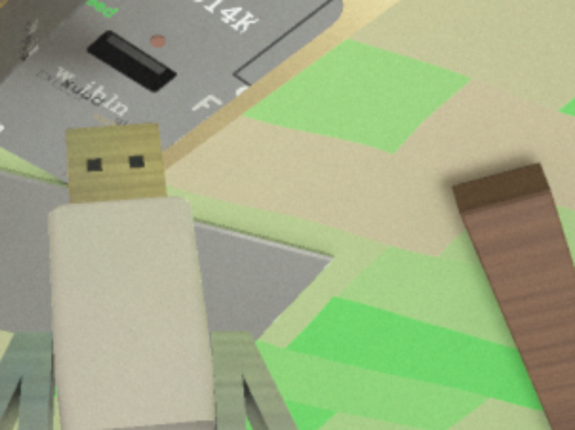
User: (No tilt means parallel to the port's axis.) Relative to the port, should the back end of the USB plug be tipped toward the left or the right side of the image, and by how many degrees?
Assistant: Toward the left side, 7 degrees
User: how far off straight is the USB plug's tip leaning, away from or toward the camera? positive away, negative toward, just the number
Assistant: -12°
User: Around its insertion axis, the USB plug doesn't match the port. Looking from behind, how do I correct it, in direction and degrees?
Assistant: Clockwise by 40°
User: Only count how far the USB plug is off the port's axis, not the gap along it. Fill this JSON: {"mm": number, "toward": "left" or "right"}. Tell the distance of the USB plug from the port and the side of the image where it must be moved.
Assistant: {"mm": 2, "toward": "right"}
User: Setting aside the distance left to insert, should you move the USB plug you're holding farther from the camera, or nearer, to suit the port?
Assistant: Nearer
